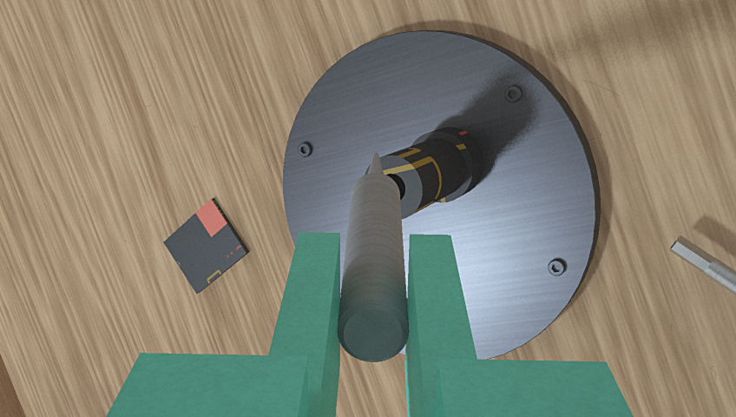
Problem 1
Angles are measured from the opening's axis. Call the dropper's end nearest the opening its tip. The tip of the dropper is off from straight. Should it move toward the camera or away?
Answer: toward
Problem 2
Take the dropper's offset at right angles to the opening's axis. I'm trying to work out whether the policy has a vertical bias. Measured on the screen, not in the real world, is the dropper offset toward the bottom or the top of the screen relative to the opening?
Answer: Top
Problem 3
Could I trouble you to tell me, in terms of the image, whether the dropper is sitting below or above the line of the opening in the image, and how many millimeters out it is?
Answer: Above, 9.4 mm
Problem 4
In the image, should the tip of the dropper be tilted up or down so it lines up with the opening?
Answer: down
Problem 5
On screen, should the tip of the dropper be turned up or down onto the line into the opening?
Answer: down
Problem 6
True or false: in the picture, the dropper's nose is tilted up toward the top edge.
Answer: True
